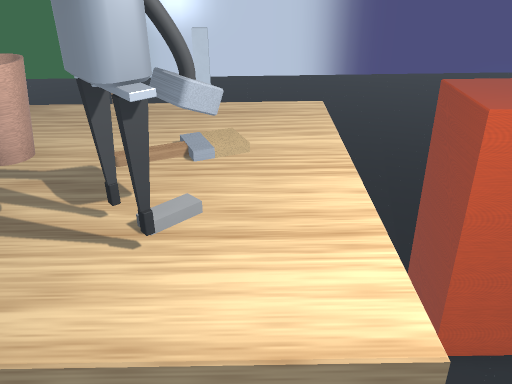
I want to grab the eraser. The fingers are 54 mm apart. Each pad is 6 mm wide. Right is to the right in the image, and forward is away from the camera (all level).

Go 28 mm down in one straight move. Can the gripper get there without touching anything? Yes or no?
No
